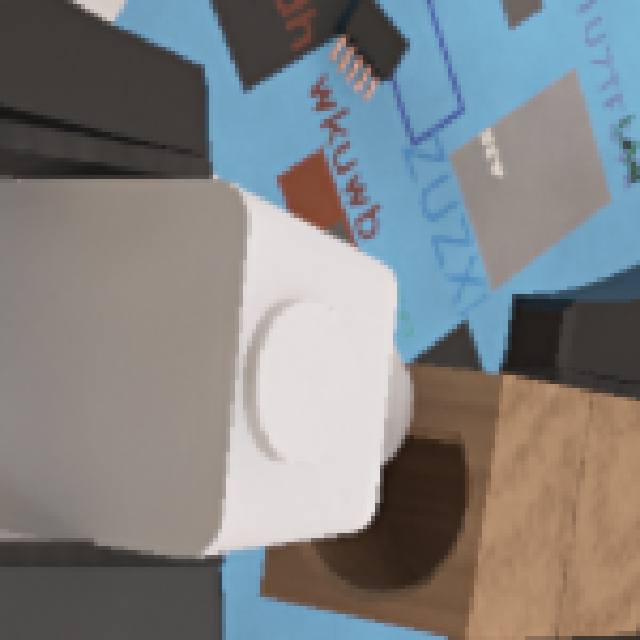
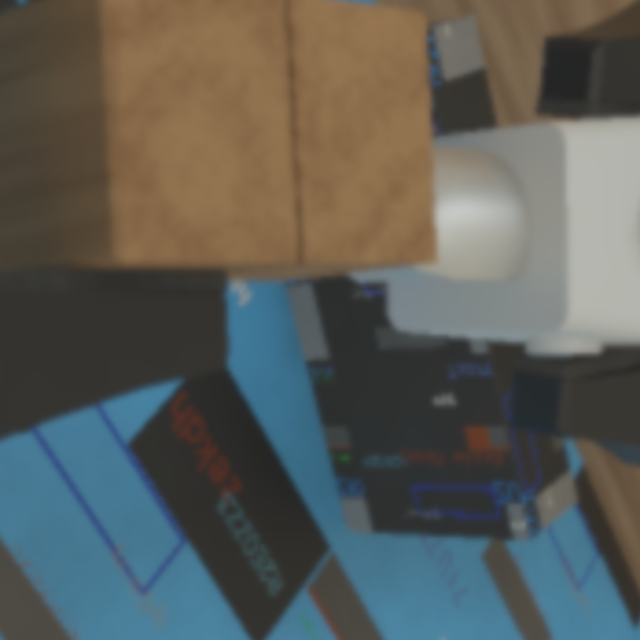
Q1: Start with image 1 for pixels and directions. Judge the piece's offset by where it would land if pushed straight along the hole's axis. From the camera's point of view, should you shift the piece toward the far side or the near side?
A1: The near side

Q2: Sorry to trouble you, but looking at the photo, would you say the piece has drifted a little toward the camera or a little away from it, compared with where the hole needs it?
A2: away

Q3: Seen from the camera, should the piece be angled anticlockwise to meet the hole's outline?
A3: No

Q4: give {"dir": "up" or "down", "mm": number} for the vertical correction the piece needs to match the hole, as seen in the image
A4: {"dir": "down", "mm": 7.3}

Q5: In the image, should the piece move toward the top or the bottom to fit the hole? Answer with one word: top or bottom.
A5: bottom
